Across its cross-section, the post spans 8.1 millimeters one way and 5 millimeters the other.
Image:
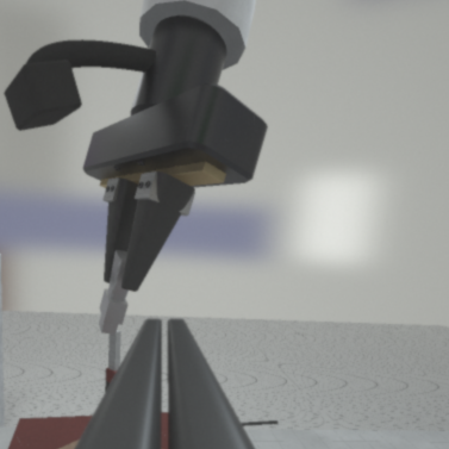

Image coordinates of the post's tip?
(115, 330)

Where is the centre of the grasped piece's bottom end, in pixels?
(107, 328)

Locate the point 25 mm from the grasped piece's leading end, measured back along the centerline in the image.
(115, 299)

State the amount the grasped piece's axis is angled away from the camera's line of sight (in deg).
62

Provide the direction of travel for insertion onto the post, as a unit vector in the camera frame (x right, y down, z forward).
[-0.05, 0.98, 0.17]

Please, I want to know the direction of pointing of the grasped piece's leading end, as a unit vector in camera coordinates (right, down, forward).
[-0.29, 0.90, 0.33]

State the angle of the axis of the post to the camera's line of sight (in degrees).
73

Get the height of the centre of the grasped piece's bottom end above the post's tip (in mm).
3

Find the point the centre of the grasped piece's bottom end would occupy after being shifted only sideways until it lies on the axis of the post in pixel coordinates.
(115, 326)

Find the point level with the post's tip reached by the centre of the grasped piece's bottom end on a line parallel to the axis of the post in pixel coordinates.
(106, 332)

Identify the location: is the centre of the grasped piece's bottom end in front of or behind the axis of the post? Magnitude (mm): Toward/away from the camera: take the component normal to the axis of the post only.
Can't tell exactly from this view: somewhere between 16 mm in front and 2 mm in front. A closer look or another angle would help.

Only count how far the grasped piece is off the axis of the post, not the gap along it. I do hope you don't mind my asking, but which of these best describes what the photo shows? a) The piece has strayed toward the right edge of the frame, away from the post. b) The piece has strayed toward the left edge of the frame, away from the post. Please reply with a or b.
b

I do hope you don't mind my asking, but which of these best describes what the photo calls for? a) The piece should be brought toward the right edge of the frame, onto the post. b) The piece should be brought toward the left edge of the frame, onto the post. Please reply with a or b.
a

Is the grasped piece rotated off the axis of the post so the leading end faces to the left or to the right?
left

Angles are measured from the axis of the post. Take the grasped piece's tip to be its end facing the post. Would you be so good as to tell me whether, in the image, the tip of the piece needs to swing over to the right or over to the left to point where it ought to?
It needs to swing 13° over to the right.

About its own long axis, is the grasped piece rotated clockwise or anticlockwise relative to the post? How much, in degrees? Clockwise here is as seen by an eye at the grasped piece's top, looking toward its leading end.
Can't tell exactly from this view: probably between 45 degrees clockwise and 16 degrees clockwise. I'd look again from closer, or from another side.

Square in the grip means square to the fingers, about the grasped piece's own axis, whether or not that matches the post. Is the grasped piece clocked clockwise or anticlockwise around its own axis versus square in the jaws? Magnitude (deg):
Unclear from this view: somewhere between 39 degrees clockwise and 10 degrees clockwise. A closer look or another angle would help.

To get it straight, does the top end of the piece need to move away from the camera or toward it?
Away

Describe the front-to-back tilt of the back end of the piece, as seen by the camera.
Leaning toward the camera

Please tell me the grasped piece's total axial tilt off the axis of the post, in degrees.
18
